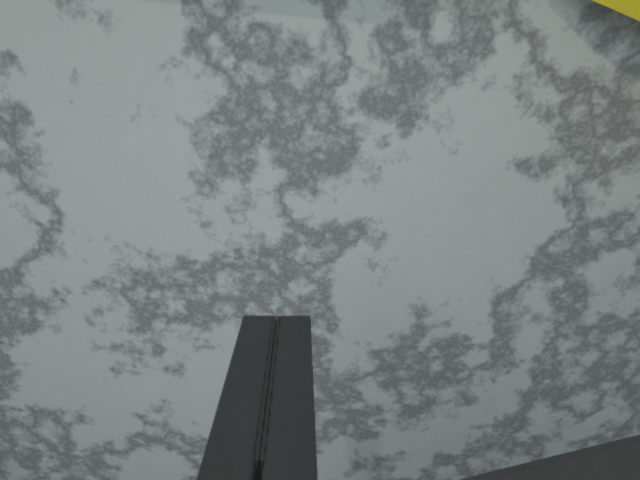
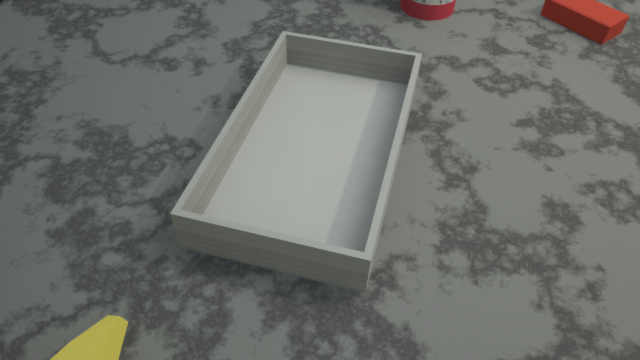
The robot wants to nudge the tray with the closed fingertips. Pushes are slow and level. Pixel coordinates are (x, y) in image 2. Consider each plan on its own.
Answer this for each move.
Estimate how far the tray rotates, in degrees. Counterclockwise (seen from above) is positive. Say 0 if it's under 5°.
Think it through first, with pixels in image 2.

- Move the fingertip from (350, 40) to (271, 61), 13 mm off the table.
Center of mass: (316, 144)
Looking along the push, its line passes 93 mm right of the center of mass.
Pushing on the right turns it counterclockwise.
Answer: 16

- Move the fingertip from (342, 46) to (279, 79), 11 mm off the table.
Center of mass: (316, 144)
Looking along the push, its line passes 68 mm right of the center of mass.
Pushing on the right turns it counterclockwise.
Answer: 18
